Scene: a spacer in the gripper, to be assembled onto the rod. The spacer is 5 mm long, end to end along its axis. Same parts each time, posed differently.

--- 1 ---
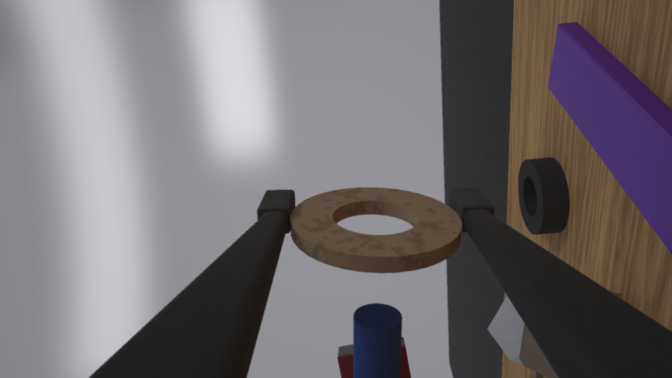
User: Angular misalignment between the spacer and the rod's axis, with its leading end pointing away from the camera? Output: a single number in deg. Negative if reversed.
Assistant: 3
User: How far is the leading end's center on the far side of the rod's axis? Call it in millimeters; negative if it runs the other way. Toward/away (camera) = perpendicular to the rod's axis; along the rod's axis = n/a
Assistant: 13
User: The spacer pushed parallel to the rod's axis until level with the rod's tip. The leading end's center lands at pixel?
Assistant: (373, 291)
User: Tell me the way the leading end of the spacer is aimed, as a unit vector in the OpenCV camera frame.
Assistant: [-0.01, 0.94, 0.35]
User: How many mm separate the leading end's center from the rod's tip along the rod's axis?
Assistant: 20 mm

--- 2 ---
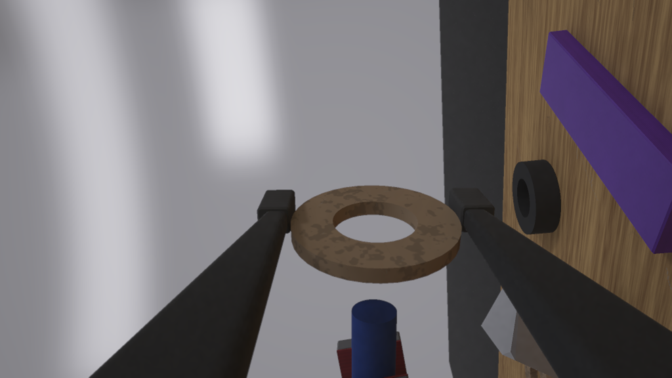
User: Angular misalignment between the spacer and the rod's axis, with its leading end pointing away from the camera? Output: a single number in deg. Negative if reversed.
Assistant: 7
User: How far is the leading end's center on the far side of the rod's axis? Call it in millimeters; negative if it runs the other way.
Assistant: 6
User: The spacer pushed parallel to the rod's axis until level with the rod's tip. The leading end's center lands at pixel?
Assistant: (373, 300)
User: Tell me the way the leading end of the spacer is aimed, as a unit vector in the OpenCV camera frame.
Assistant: [0.01, 0.91, 0.42]
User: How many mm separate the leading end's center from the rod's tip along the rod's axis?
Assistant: 22 mm

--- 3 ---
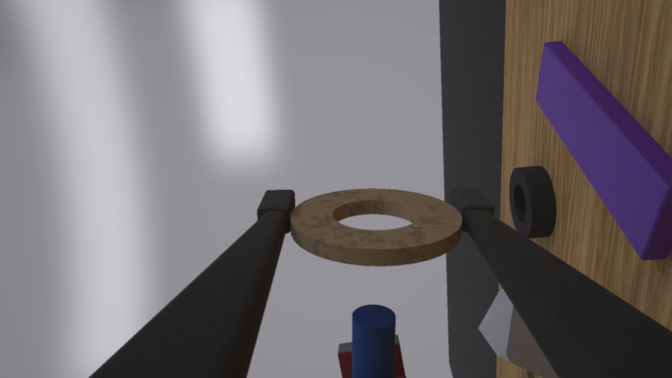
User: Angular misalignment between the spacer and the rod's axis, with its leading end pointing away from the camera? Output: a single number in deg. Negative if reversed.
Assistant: 0
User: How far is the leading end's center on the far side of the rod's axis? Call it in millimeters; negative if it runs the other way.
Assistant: 0
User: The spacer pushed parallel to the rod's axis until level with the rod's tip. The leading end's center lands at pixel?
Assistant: (373, 315)
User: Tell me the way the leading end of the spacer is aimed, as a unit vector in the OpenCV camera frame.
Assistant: [0.01, 0.95, 0.30]
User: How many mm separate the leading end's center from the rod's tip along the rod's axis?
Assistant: 29 mm
